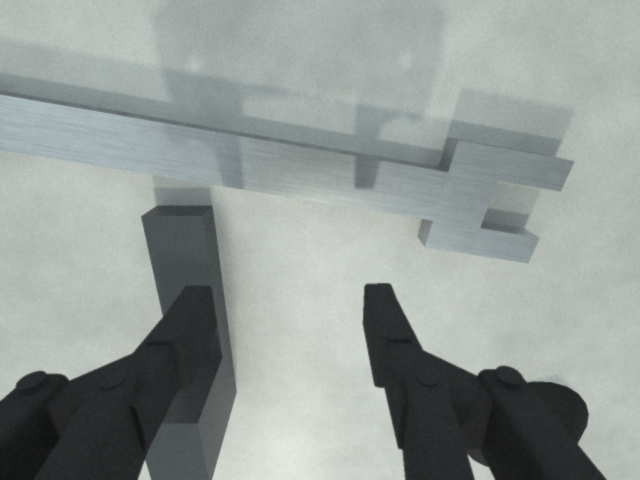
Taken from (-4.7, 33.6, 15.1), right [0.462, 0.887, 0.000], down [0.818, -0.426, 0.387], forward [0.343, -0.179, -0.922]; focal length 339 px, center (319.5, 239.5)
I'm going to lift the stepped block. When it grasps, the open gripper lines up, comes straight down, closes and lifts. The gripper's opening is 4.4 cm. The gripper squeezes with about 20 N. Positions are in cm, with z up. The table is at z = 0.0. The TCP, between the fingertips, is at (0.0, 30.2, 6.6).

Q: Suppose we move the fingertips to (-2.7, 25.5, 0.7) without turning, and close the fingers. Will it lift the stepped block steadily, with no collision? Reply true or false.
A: true

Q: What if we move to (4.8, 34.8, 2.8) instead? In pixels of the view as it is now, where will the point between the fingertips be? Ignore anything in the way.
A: (448, 299)
